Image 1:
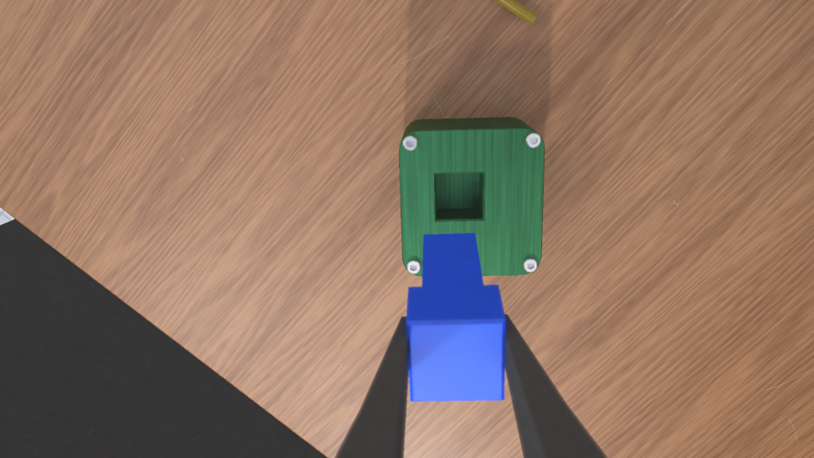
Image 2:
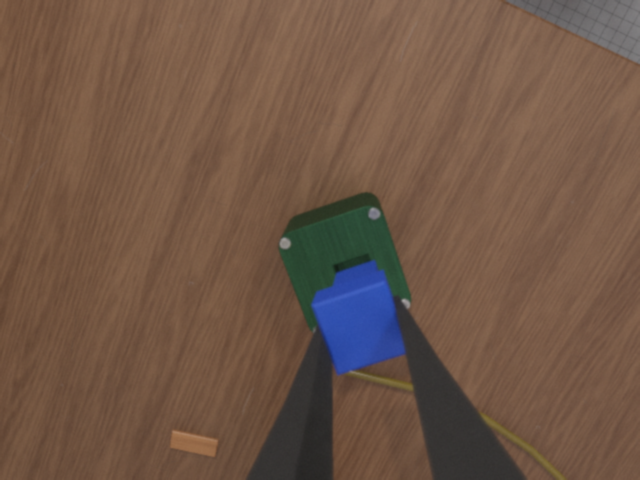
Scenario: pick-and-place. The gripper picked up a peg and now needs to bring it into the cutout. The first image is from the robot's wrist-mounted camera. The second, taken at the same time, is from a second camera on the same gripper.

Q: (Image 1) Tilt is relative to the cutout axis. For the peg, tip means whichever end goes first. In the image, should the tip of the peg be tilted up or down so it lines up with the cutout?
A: down

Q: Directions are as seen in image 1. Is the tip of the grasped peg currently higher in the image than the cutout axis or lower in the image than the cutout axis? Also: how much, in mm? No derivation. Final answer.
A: lower, 12.4 mm

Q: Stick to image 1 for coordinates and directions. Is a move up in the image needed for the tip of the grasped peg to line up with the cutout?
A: yes
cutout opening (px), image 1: (459, 196)
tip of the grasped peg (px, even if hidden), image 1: (449, 256)
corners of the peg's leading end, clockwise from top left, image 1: (425, 235), (473, 233), (473, 276), (426, 278)
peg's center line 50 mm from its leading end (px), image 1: (453, 322)
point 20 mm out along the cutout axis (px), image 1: (461, 207)
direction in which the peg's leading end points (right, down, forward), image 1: [0.04, -0.39, 0.92]
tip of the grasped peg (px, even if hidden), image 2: (362, 284)
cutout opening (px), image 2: (356, 276)
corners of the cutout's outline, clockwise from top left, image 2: (333, 266), (367, 254), (379, 287), (344, 298)
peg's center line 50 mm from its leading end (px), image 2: (361, 312)
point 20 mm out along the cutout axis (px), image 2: (356, 288)
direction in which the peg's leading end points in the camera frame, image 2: [0.08, -0.13, 0.99]
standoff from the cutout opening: 51.7 mm
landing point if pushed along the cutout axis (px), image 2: (359, 255)
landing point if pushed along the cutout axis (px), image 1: (446, 222)

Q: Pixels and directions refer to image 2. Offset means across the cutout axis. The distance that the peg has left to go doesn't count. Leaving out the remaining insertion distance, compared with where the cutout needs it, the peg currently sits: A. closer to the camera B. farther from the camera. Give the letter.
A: A

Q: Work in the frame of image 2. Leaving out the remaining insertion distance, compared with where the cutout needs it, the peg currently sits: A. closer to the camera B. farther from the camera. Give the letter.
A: A
